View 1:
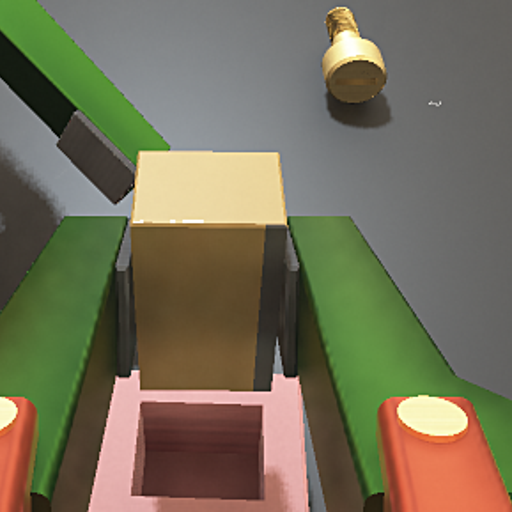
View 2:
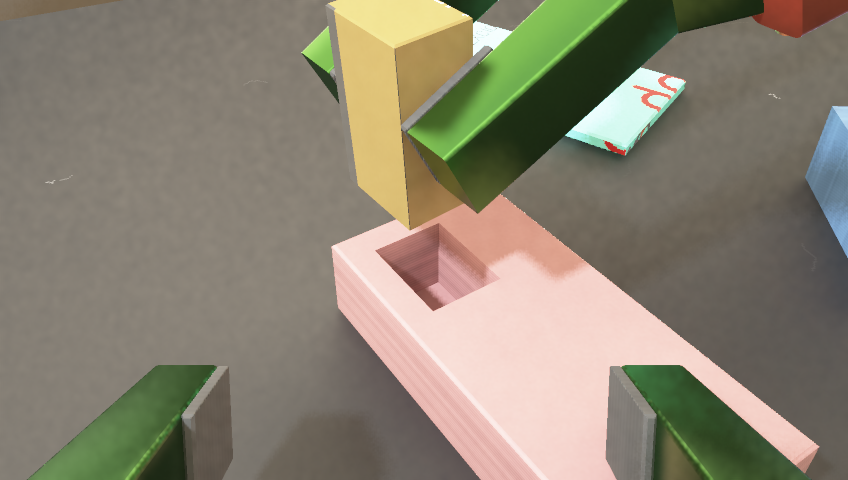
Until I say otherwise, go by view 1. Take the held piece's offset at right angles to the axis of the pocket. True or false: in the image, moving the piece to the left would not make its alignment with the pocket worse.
True
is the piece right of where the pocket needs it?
yes
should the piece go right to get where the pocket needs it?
no
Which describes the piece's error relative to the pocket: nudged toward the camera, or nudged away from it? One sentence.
It's nudged away from the camera.
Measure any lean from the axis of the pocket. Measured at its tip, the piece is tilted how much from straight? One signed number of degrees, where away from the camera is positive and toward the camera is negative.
-3°
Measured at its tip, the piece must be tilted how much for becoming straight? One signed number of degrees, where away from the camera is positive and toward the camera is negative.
+3°
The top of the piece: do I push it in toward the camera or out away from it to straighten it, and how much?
In toward the camera, 3 degrees
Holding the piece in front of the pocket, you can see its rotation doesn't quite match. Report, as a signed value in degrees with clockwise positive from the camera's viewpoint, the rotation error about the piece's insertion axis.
-2 degrees
